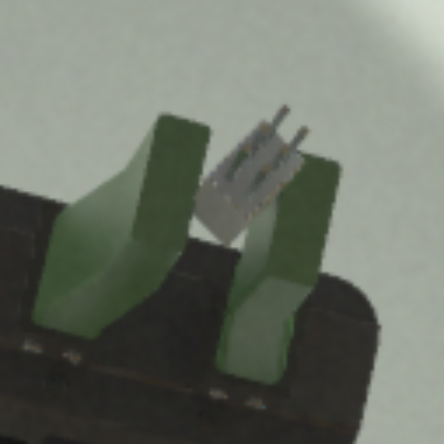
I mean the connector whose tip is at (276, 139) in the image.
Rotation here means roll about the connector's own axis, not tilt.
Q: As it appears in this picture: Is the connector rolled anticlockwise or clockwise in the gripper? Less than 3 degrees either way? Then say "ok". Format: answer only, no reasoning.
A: clockwise
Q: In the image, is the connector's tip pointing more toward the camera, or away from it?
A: toward
